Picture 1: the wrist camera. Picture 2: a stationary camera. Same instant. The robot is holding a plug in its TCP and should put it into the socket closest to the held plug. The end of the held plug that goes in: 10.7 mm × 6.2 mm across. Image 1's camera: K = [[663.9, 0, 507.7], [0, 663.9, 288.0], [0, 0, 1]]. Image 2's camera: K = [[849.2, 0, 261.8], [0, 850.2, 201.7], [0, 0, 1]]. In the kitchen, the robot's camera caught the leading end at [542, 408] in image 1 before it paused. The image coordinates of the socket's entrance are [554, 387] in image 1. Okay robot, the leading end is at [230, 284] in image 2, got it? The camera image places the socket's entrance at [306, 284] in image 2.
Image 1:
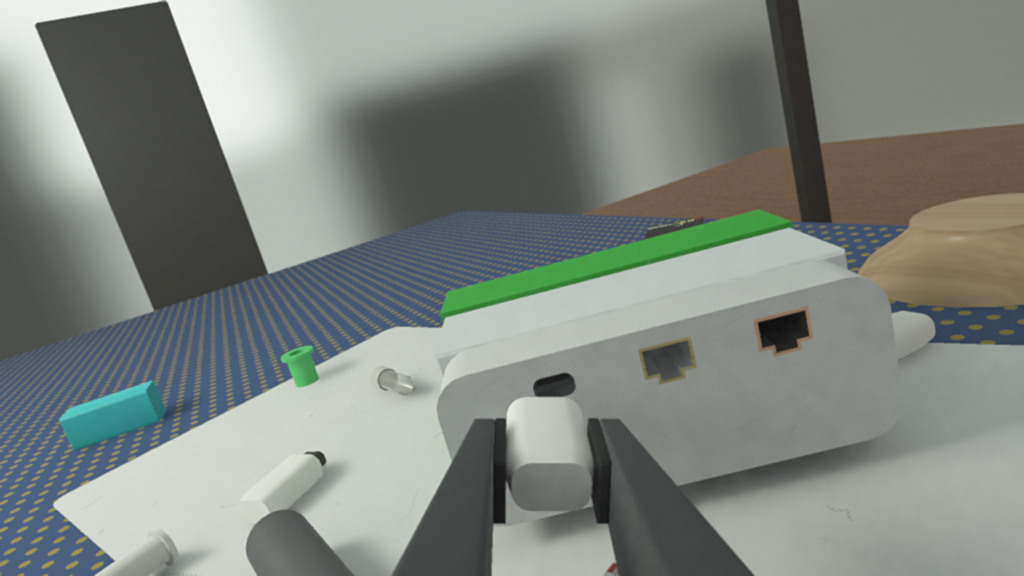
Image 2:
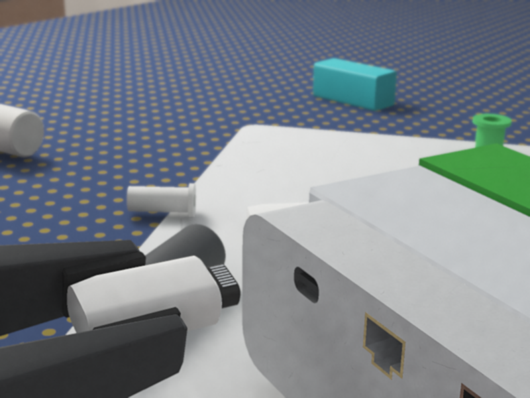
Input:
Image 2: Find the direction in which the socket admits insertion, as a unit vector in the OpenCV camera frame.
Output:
[0.87, -0.18, 0.46]
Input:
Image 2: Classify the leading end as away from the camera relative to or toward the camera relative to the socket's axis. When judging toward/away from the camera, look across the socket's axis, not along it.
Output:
Away
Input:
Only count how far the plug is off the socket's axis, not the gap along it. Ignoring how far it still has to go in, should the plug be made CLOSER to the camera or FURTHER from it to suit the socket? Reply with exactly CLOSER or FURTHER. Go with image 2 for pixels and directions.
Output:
CLOSER
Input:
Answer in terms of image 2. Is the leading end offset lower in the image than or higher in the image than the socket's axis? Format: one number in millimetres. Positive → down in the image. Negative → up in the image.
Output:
-4
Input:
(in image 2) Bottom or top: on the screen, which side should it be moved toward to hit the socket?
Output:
bottom
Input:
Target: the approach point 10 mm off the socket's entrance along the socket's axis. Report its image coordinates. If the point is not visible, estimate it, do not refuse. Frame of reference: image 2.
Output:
[269, 294]
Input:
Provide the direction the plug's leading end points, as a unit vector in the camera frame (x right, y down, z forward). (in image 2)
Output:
[0.87, -0.15, 0.47]
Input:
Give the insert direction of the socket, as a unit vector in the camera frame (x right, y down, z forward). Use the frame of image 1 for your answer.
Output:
[0.00, -0.25, 0.97]
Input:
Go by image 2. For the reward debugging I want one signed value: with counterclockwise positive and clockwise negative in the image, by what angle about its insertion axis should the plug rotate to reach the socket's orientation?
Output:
15°
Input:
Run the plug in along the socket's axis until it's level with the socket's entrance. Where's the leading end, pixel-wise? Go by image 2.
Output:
[299, 266]
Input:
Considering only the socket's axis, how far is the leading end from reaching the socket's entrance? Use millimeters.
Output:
19 mm
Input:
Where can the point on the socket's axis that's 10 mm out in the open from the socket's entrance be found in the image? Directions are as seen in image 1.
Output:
[557, 402]
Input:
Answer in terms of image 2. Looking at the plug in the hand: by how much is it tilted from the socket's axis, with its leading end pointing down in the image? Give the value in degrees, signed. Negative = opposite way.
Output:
+1
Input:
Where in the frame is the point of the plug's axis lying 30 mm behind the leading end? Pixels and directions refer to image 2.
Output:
[104, 312]
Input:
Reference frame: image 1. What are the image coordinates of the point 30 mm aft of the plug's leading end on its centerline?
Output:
[549, 471]
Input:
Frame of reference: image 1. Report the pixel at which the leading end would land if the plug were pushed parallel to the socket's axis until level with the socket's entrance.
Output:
[539, 378]
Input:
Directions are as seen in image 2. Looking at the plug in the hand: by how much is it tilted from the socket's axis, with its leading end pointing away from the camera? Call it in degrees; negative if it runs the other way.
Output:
+1
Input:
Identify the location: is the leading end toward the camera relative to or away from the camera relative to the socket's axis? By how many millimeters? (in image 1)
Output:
Toward, 3 mm
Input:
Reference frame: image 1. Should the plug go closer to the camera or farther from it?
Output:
Farther
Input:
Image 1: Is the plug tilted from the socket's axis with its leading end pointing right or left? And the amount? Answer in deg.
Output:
0°
